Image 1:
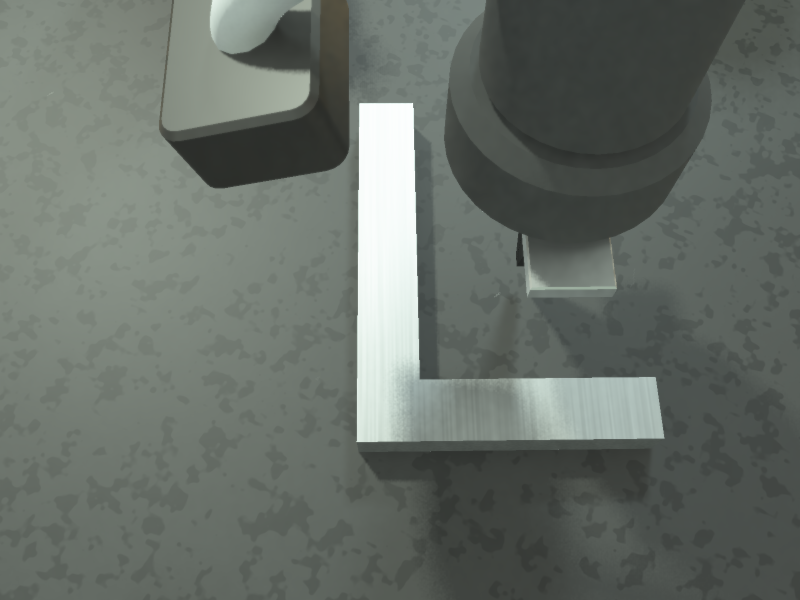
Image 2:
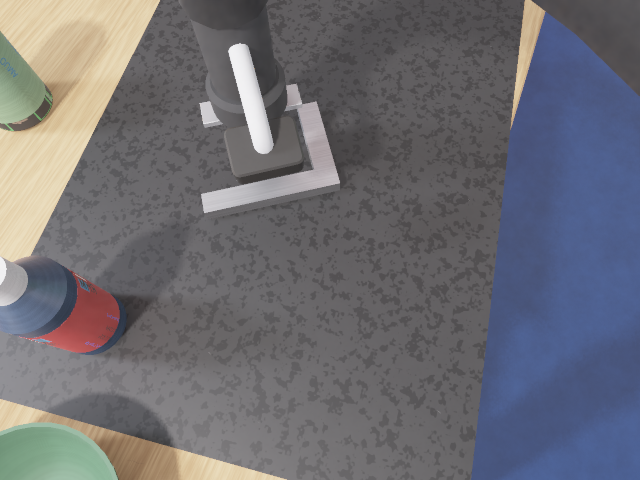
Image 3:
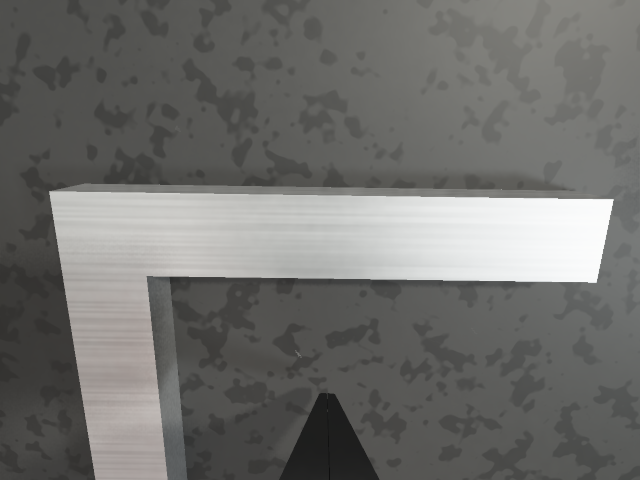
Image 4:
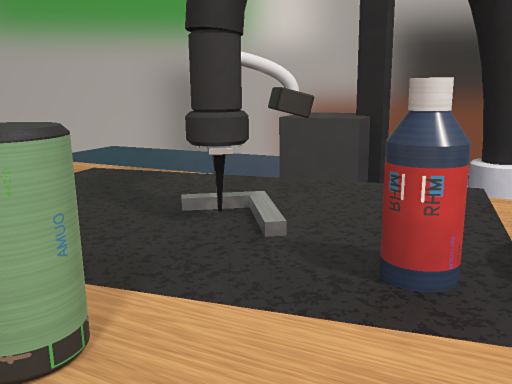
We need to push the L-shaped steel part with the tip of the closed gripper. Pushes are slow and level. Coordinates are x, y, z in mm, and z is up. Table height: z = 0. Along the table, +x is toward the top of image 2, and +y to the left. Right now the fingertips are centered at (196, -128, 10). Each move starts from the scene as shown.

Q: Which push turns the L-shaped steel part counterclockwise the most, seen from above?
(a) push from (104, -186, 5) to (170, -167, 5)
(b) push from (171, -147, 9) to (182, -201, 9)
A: (a)

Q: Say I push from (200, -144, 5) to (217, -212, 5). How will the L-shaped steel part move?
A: It slides, and turns clockwise by about 20° (seen from above).

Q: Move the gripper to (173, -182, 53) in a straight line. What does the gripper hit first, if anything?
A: Nothing

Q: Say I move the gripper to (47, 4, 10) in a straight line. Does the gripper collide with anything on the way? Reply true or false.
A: true

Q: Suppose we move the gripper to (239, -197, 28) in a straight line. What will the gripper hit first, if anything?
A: Nothing

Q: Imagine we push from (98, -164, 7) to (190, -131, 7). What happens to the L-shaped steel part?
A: It slides, and turns clockwise by about 25° (seen from above).

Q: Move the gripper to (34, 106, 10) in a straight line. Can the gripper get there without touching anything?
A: No

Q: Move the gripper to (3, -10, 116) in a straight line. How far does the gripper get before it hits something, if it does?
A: All the way

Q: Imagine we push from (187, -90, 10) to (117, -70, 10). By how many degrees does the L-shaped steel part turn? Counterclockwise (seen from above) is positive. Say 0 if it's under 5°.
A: 8

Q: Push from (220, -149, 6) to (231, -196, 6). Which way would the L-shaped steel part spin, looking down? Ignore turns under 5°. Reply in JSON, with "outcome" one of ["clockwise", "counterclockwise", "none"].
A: {"outcome": "clockwise"}
